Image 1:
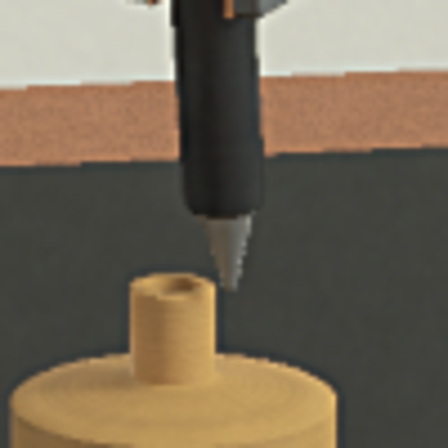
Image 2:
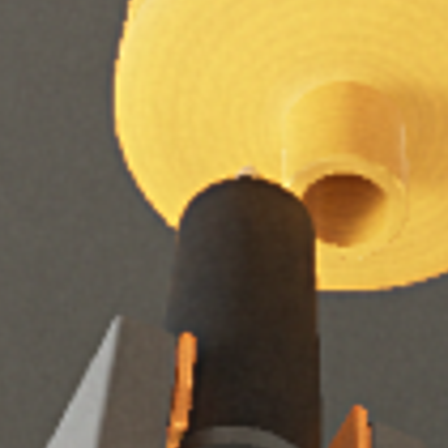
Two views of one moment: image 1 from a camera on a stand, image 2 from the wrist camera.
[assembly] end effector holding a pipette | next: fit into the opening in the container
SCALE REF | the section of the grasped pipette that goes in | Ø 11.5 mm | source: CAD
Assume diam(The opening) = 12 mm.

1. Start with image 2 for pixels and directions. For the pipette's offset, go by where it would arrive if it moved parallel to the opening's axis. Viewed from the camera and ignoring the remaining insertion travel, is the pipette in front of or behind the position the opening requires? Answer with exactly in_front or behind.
in_front
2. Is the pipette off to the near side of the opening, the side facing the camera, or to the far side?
near
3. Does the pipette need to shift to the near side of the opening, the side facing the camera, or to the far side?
far
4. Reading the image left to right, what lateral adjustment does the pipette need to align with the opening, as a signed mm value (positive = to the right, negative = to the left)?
+12.4 mm
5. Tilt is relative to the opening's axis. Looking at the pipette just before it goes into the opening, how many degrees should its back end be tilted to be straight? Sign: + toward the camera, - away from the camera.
-10°
